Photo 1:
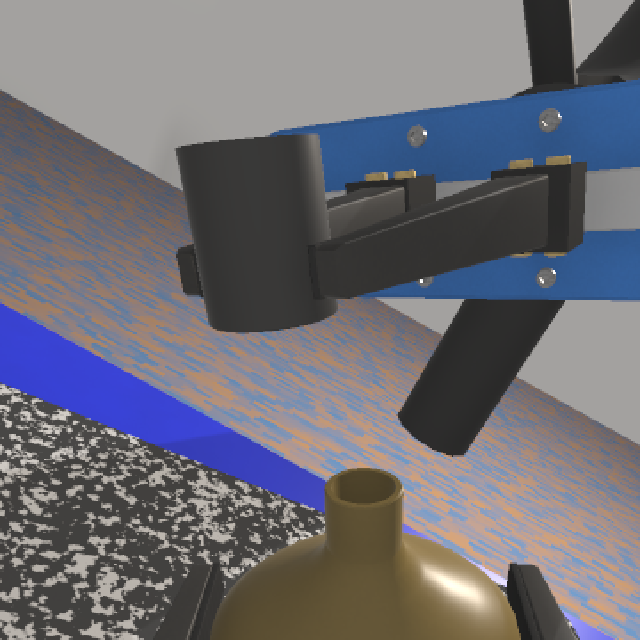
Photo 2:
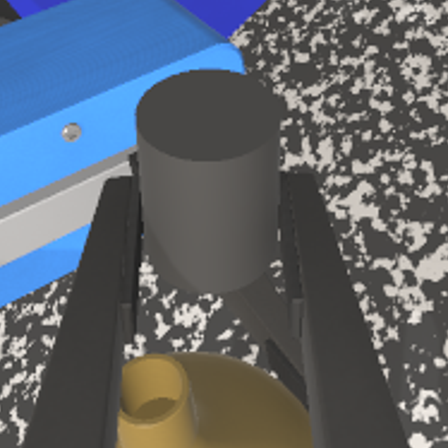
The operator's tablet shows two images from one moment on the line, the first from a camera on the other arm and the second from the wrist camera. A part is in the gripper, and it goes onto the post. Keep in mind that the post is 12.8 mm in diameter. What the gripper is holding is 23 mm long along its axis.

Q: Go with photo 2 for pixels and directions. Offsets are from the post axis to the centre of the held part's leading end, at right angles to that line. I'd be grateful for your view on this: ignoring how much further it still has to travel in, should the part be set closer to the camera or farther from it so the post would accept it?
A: closer
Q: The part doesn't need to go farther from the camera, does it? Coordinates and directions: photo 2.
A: No, it doesn't.
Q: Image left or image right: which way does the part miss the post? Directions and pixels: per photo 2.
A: Image right
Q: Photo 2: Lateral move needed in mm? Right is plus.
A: -13.4 mm
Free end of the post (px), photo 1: [363, 486]
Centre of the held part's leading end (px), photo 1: [274, 316]
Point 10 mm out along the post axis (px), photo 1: [363, 430]
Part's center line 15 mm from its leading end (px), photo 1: [258, 209]
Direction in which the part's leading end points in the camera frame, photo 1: [0.09, 0.92, 0.39]
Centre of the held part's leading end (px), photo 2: [211, 241]
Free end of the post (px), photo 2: [149, 388]
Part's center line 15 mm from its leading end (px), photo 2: [209, 161]
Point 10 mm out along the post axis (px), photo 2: [138, 346]
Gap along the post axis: 27.0 mm
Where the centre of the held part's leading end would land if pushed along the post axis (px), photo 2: [231, 362]
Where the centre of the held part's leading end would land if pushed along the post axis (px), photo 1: [285, 475]
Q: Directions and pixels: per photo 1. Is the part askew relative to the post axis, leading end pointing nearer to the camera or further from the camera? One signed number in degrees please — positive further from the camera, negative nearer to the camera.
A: -4
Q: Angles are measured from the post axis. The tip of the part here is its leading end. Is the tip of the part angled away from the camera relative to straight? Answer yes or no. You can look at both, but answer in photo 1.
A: no
